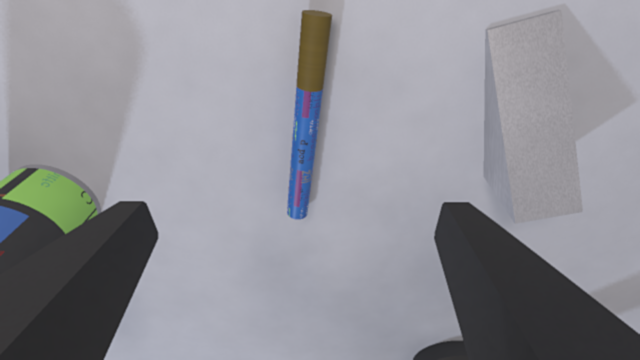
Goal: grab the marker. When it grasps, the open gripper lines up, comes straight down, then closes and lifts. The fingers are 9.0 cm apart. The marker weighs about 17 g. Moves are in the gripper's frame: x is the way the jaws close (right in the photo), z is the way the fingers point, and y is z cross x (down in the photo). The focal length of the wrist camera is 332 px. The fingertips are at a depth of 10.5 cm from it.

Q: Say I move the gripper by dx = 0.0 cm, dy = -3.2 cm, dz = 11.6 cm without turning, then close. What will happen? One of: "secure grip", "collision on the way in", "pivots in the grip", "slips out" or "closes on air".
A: secure grip

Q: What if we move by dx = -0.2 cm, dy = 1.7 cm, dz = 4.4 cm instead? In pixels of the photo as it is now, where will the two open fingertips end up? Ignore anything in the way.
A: (199, 180) and (398, 180)

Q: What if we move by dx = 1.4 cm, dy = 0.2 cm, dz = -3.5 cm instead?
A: (151, 325) and (538, 328)

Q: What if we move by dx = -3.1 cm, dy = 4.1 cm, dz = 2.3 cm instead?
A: (133, 251) and (335, 252)

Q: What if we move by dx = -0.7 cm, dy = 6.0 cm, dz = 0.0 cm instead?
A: (178, 324) and (391, 326)

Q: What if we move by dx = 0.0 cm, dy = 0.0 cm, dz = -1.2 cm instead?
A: (134, 245) and (448, 247)

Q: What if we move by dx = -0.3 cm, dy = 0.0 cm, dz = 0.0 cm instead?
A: (143, 218) and (428, 219)

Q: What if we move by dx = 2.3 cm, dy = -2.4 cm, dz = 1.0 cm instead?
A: (217, 134) and (522, 134)

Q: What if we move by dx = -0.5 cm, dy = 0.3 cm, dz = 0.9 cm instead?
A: (152, 207) and (415, 208)
